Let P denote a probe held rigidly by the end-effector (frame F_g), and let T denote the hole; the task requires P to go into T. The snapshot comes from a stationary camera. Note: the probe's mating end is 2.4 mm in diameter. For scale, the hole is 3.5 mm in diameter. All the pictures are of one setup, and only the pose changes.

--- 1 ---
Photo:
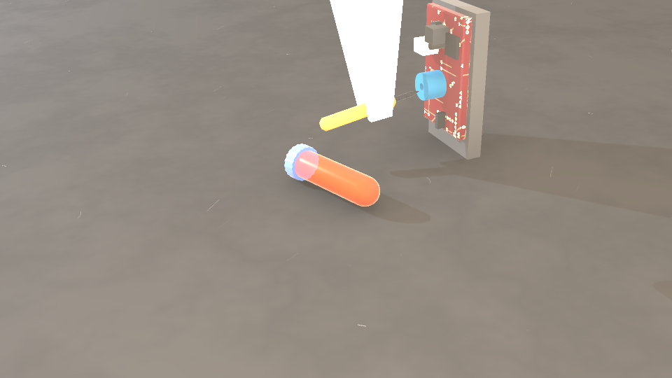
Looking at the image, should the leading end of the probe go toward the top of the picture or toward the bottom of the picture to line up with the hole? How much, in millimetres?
2 mm up
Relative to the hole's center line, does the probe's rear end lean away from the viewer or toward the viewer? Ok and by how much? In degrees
10° away
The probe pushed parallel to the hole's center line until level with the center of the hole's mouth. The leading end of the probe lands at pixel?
(422, 90)
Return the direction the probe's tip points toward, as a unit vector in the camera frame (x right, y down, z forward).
[0.93, -0.34, 0.13]

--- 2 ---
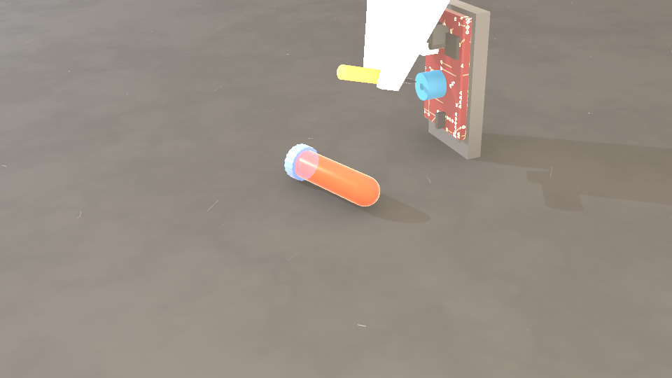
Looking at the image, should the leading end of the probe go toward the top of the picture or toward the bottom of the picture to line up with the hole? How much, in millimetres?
3 mm down
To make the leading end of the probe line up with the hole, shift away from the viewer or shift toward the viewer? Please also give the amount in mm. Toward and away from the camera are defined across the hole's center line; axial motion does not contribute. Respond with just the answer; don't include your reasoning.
2 mm toward
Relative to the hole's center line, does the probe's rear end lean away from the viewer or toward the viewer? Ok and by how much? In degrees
23° toward
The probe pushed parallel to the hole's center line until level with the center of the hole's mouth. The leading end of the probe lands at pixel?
(419, 81)
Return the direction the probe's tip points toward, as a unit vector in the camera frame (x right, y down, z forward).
[0.74, -0.02, 0.68]

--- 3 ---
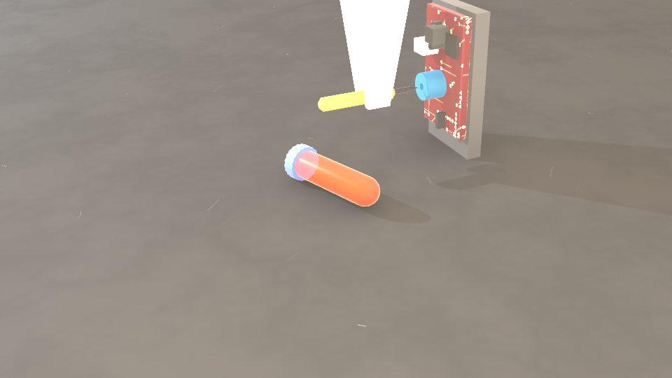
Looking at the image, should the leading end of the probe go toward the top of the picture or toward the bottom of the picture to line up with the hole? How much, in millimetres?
0 mm
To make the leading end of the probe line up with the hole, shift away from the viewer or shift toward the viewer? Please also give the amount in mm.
0 mm
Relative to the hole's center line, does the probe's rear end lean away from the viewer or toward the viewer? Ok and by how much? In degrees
0°
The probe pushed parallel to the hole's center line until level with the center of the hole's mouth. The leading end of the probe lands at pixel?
(421, 86)
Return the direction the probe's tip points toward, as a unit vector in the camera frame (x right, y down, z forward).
[0.92, -0.21, 0.32]

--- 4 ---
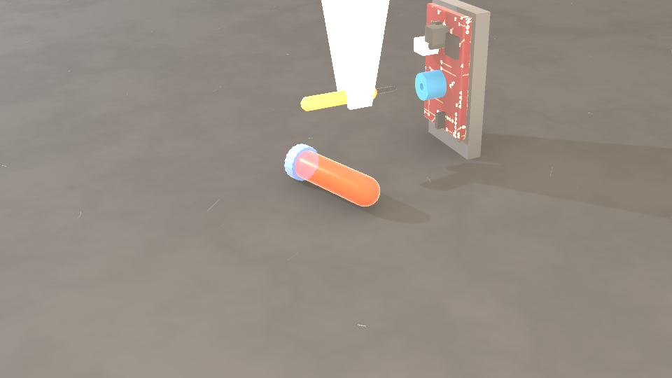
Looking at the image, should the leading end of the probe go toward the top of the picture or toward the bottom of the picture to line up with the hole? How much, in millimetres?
2 mm down
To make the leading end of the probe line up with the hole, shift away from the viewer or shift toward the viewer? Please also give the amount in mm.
5 mm toward
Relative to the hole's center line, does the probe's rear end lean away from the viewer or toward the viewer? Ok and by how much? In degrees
3° toward
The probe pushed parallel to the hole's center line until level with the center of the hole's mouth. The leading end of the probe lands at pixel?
(415, 84)
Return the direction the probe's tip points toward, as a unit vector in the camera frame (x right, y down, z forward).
[0.90, -0.21, 0.37]

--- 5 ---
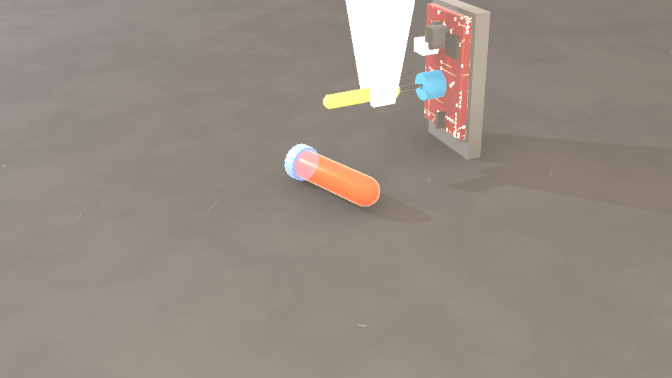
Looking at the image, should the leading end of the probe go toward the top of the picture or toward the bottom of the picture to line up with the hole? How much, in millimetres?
1 mm down
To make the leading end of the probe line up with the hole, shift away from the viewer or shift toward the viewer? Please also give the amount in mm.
2 mm away
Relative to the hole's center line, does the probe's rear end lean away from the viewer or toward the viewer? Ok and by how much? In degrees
0°
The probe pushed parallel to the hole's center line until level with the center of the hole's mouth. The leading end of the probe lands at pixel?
(423, 84)
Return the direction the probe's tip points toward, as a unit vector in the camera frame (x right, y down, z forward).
[0.92, -0.21, 0.32]

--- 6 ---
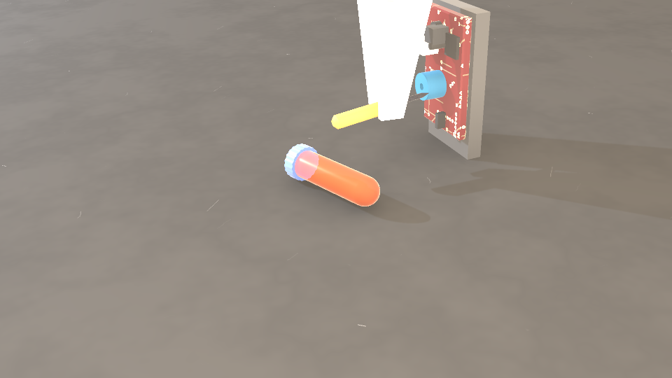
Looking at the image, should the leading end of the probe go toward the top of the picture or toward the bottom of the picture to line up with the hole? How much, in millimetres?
4 mm up
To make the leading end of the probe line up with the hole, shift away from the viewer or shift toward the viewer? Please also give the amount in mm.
6 mm away
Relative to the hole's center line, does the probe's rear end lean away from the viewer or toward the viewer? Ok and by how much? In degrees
1° toward
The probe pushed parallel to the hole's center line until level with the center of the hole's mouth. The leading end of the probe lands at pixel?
(428, 93)
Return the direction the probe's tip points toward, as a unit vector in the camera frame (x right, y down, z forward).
[0.89, -0.31, 0.33]
